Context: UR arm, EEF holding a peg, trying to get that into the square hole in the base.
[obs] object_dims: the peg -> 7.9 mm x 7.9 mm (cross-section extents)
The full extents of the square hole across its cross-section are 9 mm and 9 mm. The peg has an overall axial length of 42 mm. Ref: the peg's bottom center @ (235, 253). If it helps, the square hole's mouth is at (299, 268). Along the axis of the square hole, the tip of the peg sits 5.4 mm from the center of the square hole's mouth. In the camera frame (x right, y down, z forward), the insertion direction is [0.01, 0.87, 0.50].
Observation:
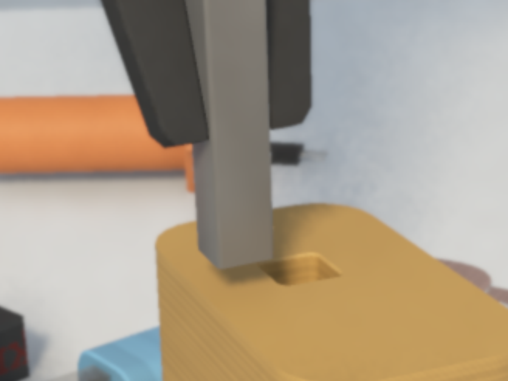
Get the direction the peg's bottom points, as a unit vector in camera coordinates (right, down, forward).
[0.03, 0.85, 0.52]
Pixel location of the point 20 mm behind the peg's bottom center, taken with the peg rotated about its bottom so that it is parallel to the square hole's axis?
(232, 99)
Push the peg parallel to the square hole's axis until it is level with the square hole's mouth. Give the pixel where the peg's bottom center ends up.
(236, 291)
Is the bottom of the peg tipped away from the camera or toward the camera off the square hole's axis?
Away
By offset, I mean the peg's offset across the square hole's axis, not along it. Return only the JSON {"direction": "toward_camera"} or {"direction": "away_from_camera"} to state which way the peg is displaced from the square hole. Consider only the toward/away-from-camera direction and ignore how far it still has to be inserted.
{"direction": "toward_camera"}
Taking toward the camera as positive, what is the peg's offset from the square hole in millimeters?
7.7 mm
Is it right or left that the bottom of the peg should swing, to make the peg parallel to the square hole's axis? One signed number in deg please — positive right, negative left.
-1
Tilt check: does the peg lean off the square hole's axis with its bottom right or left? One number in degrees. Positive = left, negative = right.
-1
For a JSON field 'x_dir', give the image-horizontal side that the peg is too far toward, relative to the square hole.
left
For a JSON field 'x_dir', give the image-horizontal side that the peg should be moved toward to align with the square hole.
right
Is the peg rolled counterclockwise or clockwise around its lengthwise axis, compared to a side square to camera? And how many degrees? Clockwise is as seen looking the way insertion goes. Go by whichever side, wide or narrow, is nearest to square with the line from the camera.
21 degrees counterclockwise
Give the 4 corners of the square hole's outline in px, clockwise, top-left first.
(256, 262), (315, 252), (343, 274), (282, 285)
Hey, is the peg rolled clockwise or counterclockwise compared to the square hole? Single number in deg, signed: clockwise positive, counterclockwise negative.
0
